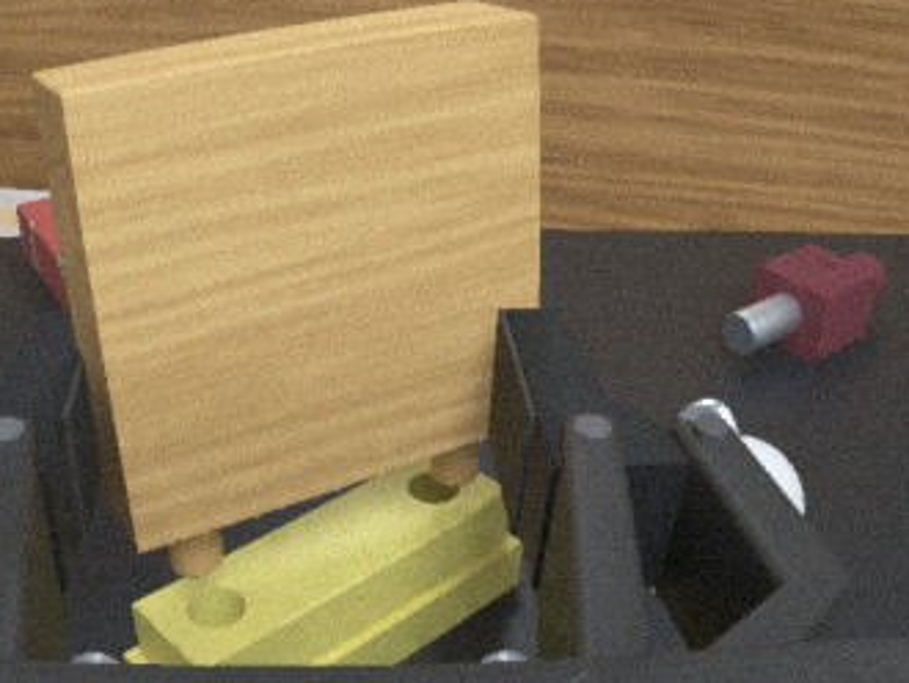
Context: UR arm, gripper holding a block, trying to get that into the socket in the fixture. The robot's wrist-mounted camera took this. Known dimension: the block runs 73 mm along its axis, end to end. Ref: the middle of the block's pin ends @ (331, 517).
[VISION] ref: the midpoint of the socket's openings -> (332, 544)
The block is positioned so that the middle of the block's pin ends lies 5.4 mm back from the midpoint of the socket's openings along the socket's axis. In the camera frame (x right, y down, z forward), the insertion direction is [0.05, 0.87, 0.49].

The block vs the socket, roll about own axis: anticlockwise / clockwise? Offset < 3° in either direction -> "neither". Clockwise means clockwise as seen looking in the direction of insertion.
clockwise

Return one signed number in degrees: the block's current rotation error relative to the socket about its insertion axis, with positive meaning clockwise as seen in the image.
13

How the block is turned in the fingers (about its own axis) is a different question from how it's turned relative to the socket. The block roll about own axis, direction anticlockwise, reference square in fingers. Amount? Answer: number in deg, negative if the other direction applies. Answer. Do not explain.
25

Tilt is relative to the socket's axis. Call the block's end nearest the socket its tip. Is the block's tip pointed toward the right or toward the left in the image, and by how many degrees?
Toward the right, 2°

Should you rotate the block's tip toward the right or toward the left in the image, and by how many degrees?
Toward the left, 2°

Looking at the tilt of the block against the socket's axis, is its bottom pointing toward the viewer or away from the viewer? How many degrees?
toward, 3°

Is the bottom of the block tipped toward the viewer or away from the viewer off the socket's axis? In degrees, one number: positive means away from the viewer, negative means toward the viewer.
-3
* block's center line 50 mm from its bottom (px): (307, 205)
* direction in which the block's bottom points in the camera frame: [0.08, 0.89, 0.44]
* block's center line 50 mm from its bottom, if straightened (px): (322, 211)
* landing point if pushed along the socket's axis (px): (332, 544)
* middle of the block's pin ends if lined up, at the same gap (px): (331, 517)
